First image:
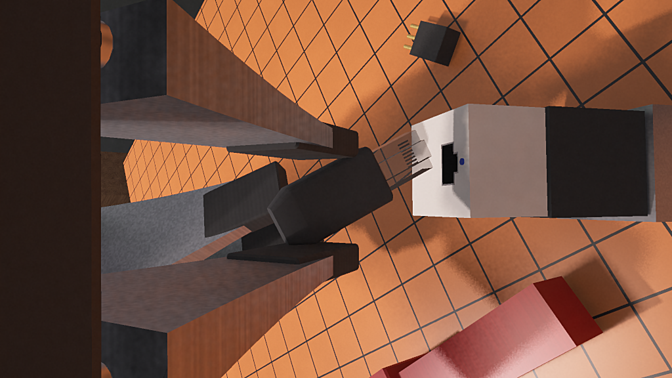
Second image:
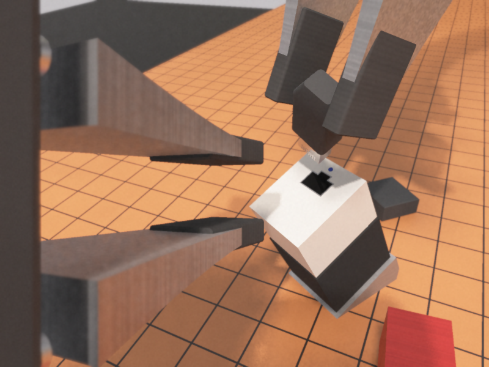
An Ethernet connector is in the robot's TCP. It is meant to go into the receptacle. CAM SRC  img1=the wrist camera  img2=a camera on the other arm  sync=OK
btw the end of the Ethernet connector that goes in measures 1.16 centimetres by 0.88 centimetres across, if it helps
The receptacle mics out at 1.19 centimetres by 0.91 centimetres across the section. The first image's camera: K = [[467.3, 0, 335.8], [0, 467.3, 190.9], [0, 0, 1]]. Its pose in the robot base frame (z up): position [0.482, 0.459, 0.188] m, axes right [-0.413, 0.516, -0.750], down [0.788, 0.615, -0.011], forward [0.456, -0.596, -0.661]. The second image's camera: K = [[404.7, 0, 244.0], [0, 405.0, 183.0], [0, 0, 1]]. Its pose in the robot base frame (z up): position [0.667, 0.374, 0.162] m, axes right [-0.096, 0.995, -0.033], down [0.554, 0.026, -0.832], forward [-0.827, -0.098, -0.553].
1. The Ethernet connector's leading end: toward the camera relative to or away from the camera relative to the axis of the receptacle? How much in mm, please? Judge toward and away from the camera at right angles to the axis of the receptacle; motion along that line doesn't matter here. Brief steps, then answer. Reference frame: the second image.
The second image: leading end at (313, 149), receptacle at (316, 183)
The first image: leading end at (419, 149), receptacle at (447, 164)
Let g be the gap along the axis, d the offset away from the second image's camera, and s the offset to the right in the second image
s ≈ 4.4 mm
In the second image it looks 12.8 mm out along the axis: 0.66 g + 0.75 d - 0.01 s = 12.8
In the first image it looks 7.9 mm out along the axis: 0.88 g - 0.18 d - 0.45 s = 7.9
Solving: g = 12.5 mm, d = 6.1 mm
Answer: Away, 6.1 mm

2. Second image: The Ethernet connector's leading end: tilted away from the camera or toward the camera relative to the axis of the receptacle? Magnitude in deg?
Away, 25°

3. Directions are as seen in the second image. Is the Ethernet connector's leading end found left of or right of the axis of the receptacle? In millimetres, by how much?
Right, 4.4 mm

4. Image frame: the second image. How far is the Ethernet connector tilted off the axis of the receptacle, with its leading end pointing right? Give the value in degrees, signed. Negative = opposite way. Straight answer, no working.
-12

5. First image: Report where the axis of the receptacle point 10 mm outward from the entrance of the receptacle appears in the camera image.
(417, 163)

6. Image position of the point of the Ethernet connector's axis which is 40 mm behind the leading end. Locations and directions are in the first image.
(295, 216)

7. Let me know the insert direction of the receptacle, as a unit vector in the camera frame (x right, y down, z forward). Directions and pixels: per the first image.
[0.96, 0.00, 0.27]

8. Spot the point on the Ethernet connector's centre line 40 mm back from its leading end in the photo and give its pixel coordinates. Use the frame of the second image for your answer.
(322, 96)

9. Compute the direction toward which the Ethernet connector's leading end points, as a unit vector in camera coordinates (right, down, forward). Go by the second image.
[0.09, 0.33, 0.94]

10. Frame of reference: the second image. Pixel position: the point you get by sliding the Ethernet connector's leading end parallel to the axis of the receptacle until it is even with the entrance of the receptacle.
(322, 169)

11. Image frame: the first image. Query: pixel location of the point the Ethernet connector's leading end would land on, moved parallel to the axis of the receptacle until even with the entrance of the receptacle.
(459, 150)

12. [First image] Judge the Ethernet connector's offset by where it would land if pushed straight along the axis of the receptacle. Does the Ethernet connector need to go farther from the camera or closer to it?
Farther from the camera, by 6.3 mm.

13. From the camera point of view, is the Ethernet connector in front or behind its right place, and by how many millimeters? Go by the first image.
In front, 6.3 mm
